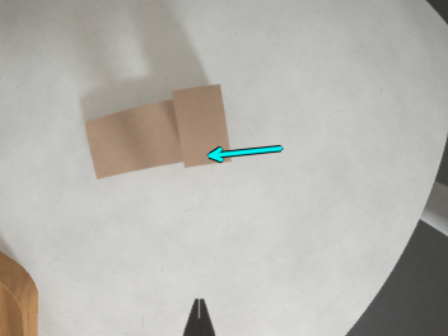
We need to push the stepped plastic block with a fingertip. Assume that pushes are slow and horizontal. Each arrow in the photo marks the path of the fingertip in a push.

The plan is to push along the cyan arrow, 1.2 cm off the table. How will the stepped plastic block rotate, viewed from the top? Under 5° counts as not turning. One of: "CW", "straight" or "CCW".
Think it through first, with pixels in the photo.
The push goes from (280, 148) to (210, 155).
In the photo, it goes mostly left.
The center of mass is at (171, 131).
The push's line passes below the center of mass.
Pushing left, below the center of mass, turns it clockwise.
Answer: CW
